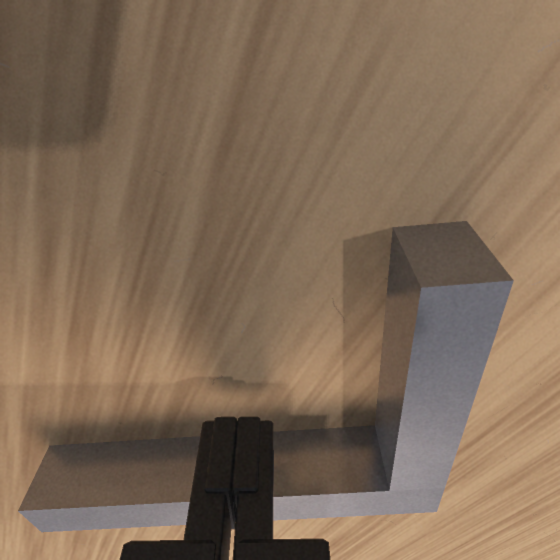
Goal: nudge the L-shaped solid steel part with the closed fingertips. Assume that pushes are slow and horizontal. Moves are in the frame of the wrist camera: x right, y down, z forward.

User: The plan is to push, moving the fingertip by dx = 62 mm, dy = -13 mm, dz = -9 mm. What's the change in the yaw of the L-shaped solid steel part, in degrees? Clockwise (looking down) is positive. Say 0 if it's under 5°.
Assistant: 6

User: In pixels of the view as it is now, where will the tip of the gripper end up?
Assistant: (490, 400)

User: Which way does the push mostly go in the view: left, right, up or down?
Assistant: right

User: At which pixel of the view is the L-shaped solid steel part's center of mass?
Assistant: (292, 445)
